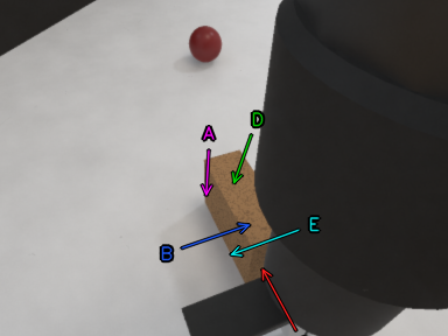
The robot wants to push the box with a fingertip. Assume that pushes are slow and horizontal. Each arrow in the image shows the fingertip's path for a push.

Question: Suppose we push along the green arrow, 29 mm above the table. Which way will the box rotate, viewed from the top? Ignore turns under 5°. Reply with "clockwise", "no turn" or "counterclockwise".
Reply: counterclockwise
